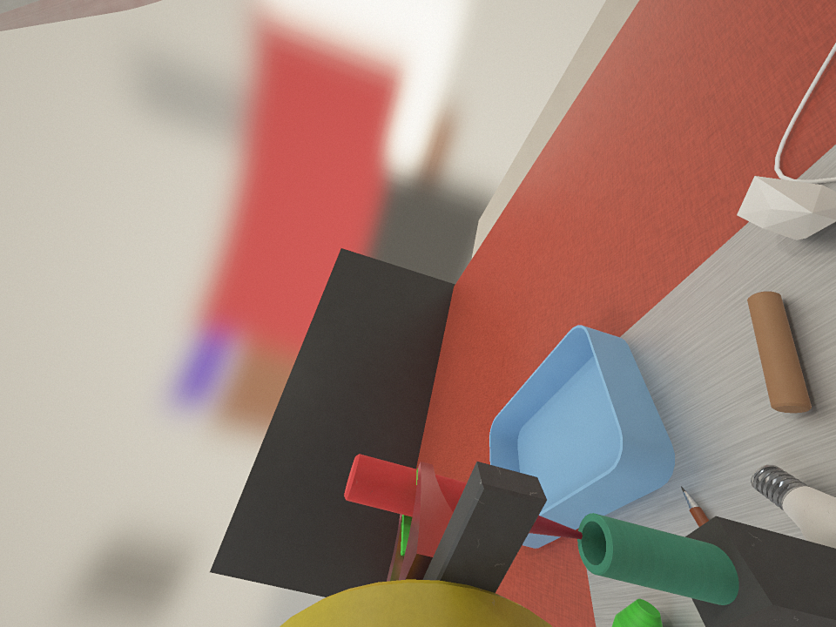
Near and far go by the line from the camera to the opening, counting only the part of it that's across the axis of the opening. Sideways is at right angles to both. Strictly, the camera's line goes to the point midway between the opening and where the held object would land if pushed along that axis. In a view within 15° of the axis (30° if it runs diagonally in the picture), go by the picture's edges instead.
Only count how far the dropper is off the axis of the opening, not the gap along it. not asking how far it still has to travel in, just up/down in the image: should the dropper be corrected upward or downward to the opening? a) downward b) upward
a

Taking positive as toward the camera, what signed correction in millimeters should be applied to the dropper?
+6.8 mm

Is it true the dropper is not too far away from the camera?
No
